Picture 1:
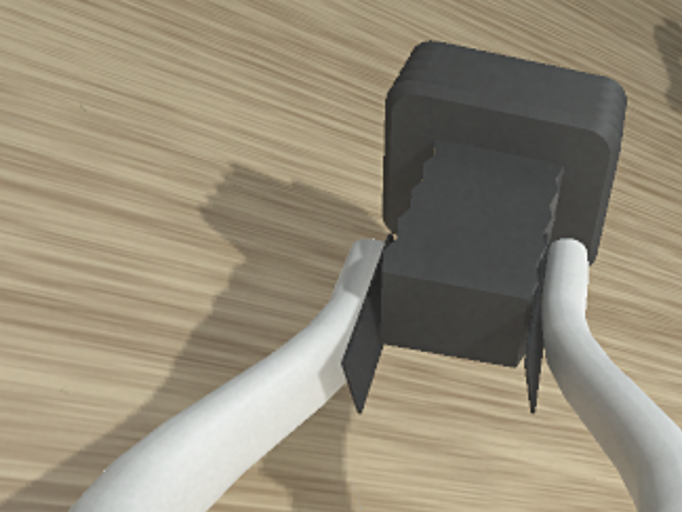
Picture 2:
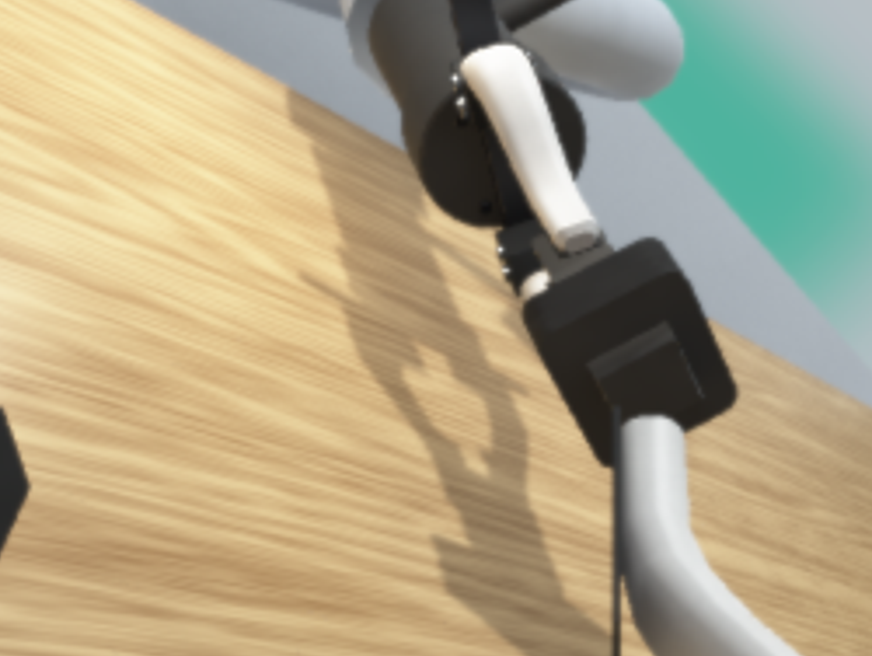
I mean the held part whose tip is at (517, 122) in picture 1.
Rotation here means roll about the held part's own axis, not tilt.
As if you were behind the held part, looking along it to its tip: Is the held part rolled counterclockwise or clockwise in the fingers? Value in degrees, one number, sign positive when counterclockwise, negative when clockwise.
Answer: -12
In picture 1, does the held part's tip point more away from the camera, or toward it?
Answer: Away
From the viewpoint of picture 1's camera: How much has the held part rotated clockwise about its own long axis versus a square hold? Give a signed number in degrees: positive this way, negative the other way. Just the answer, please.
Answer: 12
